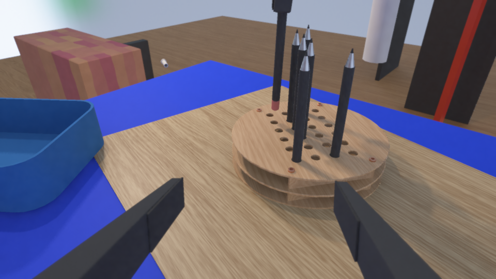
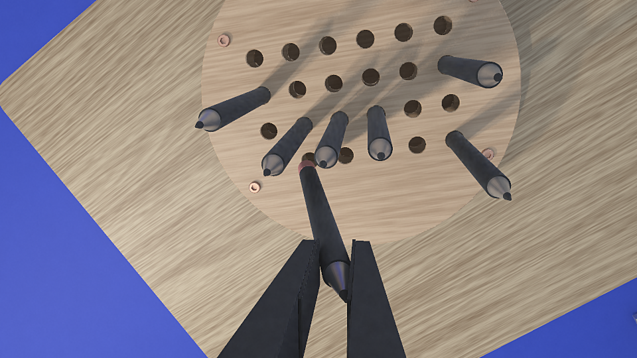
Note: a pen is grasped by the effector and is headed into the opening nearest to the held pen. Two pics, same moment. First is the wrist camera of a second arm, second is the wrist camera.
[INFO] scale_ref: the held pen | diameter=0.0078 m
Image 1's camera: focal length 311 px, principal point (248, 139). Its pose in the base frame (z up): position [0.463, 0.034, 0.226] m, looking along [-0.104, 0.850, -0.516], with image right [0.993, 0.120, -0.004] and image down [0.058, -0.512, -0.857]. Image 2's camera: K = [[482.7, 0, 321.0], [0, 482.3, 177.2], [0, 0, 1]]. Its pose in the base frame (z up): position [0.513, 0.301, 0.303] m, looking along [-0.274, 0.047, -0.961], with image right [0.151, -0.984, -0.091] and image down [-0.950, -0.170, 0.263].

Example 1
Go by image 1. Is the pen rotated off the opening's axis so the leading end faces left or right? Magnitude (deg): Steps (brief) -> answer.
Leading end at (275, 109)
50 mm back along its center line: (278, 64)
If it were straight, that would be at (277, 59)
The difference has a component of 1.4 px right
At about 1.1 px/mm, that's 1.4 / 1.1 = 1.3 mm
Its back end leans asin(1.3 / 50) = 1° that way, so its leading end points left
Final answer: Left, 1 deg

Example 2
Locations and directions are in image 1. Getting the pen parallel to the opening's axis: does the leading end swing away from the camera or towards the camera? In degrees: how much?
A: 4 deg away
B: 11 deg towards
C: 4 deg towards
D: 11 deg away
B
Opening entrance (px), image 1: (274, 122)
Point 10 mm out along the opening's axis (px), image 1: (274, 113)
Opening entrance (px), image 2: (310, 160)
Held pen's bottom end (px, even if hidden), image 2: (306, 167)
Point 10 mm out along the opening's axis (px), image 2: (307, 165)
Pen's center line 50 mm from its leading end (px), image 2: (316, 201)
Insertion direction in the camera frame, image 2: [0.09, -0.26, 0.96]
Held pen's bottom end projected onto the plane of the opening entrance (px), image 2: (310, 160)
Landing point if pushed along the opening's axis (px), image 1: (274, 122)
